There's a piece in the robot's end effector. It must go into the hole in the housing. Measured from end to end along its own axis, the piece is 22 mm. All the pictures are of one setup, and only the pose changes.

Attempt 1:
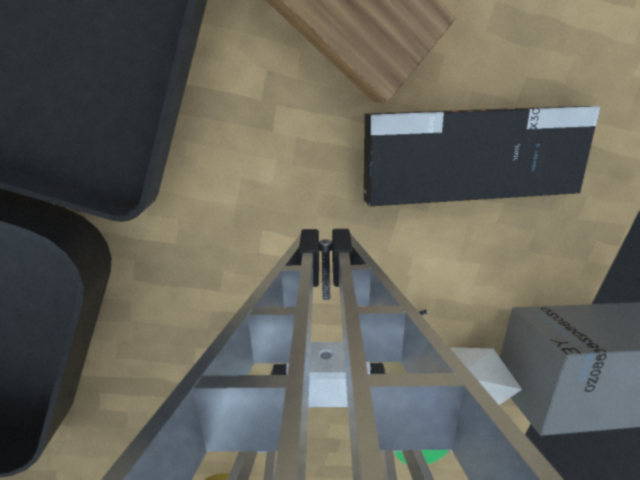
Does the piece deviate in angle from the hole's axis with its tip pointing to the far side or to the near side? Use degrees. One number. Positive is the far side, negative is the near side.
0
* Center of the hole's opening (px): (325, 354)

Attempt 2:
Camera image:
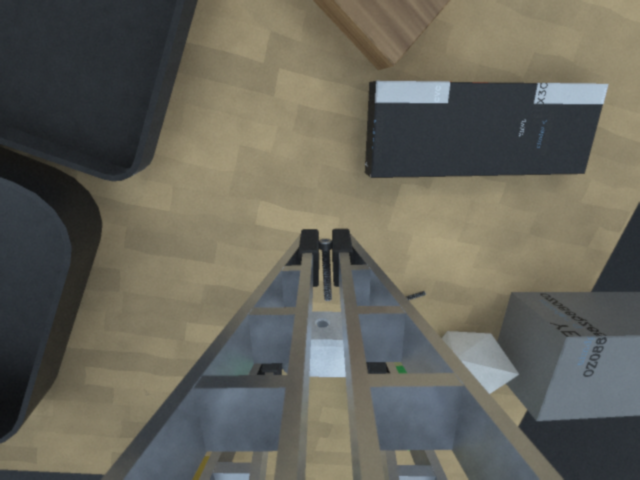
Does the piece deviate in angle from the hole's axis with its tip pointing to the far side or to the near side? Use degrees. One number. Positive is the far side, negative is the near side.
-3
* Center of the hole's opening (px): (322, 322)

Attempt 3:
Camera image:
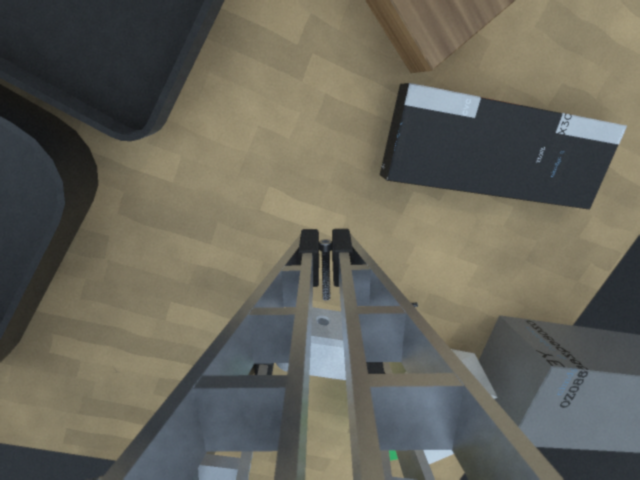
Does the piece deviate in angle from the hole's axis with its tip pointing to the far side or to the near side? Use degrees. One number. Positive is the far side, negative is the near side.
2
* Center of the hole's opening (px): (323, 320)

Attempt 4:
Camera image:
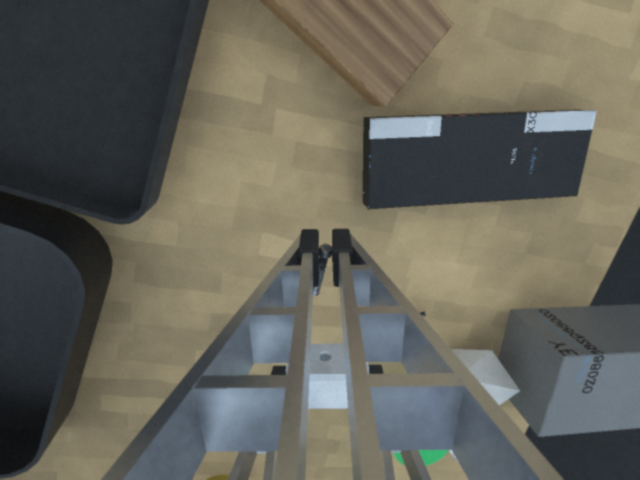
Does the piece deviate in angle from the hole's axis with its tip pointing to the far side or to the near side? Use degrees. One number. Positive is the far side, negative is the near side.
15
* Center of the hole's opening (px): (324, 355)

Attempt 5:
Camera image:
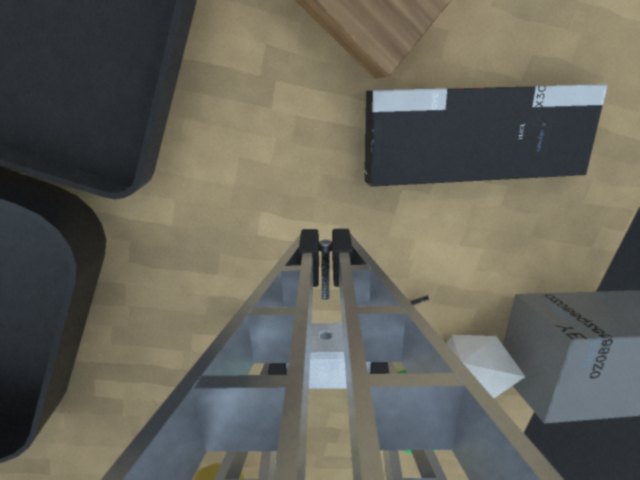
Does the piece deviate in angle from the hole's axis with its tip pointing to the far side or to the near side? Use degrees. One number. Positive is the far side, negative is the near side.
1
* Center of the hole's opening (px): (325, 334)

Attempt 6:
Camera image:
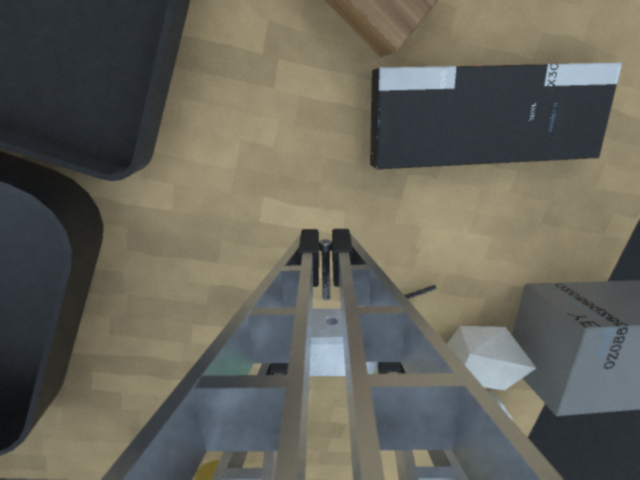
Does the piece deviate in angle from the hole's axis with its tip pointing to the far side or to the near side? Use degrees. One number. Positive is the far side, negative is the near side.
0
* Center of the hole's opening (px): (331, 319)

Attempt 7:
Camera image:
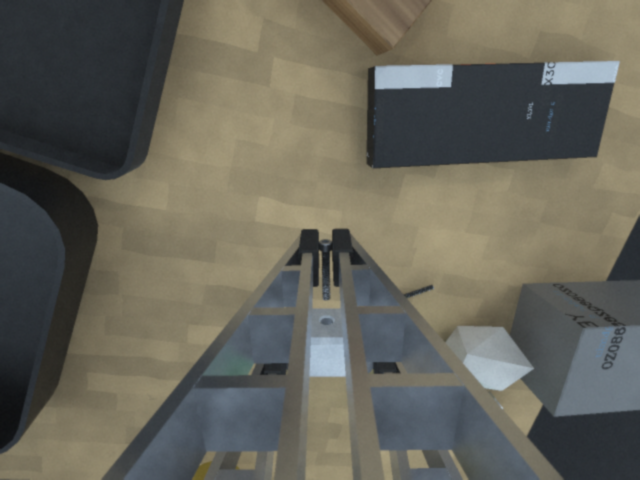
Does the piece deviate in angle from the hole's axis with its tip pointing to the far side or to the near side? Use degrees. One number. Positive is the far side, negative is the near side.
0
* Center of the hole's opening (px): (326, 320)

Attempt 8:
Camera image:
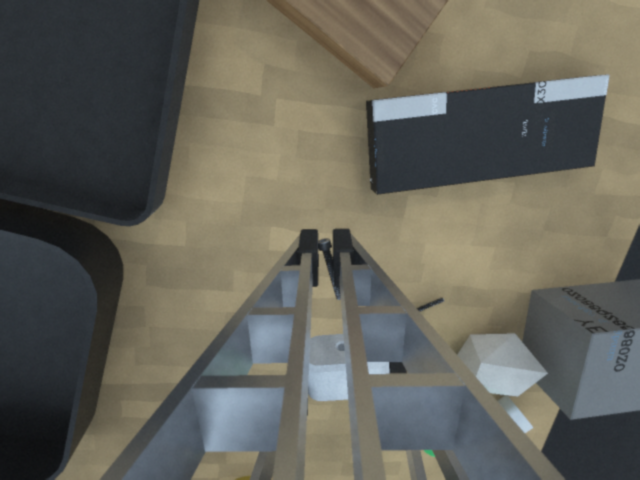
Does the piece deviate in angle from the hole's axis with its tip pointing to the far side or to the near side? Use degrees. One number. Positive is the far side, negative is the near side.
-4
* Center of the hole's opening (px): (342, 345)
